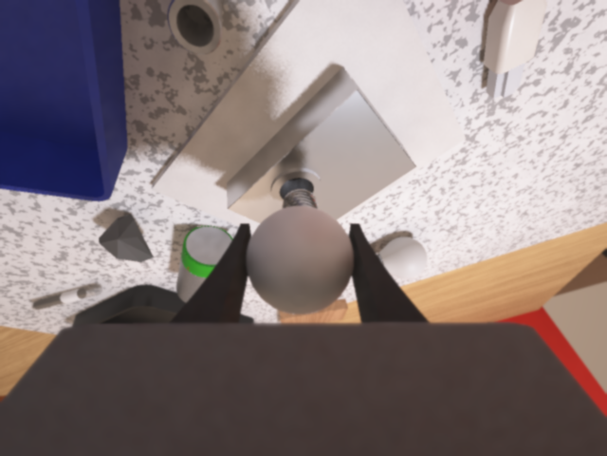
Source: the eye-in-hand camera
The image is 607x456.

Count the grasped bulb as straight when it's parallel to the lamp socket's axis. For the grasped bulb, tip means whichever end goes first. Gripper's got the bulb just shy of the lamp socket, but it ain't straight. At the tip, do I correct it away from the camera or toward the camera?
Toward

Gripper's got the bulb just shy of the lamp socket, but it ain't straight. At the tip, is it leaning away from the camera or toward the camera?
Away

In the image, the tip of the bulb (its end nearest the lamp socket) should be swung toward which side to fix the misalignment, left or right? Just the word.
left

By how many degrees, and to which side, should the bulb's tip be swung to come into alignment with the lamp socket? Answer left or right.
6 degrees, left

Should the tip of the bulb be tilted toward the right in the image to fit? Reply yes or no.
no
